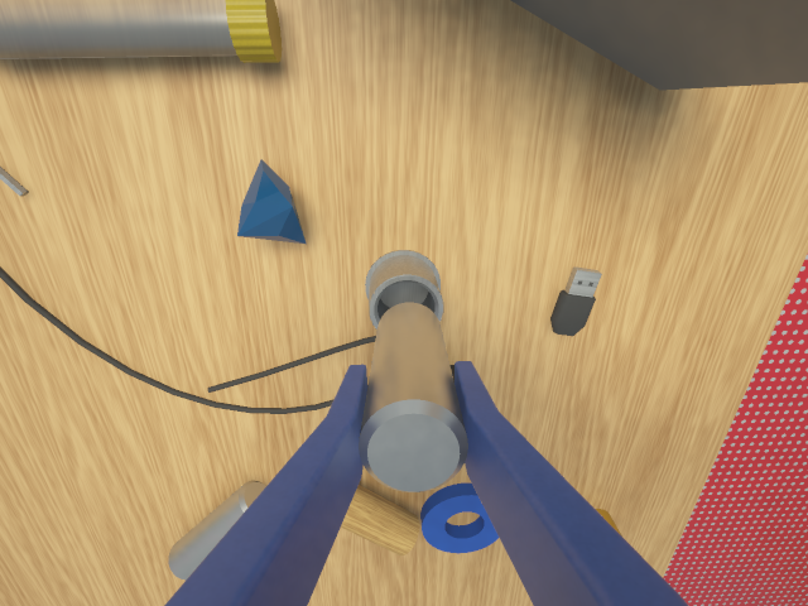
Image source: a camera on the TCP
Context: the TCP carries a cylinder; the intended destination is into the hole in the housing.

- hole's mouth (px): (406, 310)
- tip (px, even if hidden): (409, 330)
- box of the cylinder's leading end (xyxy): [383, 306, 435, 354]
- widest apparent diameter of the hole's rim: 58 px
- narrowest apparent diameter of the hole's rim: 52 px
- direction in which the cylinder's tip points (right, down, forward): [0.00, -0.30, 0.95]
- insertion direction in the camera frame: [-0.05, -0.43, 0.90]
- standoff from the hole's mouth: 16.8 mm
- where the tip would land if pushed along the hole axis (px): (406, 310)
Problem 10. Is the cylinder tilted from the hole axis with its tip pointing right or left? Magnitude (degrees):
right, 2.2 degrees
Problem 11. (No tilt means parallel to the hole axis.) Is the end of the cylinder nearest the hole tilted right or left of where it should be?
right
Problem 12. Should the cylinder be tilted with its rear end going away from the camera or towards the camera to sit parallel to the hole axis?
away
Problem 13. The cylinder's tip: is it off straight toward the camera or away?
Away, by 8.2°.
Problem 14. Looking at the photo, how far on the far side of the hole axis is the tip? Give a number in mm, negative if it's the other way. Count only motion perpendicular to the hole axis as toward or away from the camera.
0.0
